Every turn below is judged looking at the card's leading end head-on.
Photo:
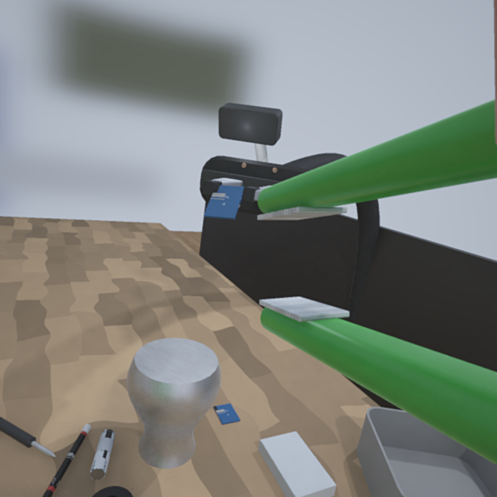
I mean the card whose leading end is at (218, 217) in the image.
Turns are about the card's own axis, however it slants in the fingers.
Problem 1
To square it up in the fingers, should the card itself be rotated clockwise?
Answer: Yes
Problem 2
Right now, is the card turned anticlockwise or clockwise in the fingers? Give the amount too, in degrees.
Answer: Anticlockwise, 9°
